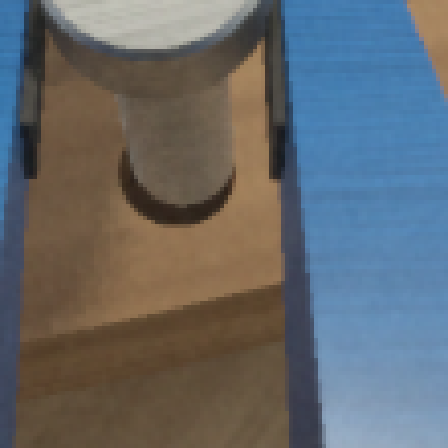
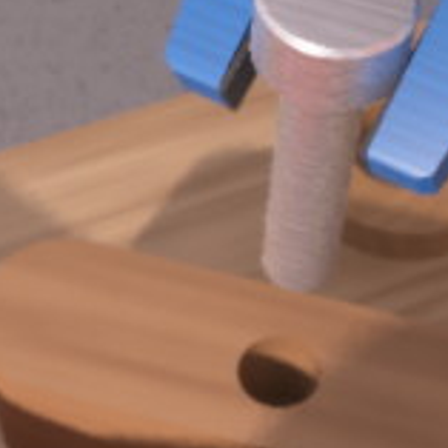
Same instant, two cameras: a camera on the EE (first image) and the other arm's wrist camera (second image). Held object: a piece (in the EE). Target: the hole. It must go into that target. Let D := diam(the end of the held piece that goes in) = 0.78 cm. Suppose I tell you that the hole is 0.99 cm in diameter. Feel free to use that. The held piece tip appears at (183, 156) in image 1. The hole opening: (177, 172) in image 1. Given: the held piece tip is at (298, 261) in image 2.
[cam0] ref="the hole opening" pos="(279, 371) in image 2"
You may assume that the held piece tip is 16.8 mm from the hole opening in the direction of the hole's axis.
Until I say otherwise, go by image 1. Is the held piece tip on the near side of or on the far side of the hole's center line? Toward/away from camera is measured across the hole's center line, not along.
near side
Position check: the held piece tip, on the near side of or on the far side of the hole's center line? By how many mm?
3.9 mm to the near side
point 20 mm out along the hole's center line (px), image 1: (181, 94)
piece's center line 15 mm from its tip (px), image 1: (173, 90)
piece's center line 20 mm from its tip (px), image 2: (316, 143)
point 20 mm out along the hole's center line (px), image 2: (282, 269)
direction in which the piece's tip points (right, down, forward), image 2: [-0.08, 0.55, 0.83]
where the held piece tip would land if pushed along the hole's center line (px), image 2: (294, 346)
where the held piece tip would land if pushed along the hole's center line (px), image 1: (179, 215)
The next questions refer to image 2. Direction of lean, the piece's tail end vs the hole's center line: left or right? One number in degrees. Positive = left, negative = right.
-3
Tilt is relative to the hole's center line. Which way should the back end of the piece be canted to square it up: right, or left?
It should be canted left.
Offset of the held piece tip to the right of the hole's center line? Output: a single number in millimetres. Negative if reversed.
1.7
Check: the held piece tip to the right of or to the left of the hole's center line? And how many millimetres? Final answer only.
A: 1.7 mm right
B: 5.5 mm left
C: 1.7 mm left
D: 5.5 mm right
A
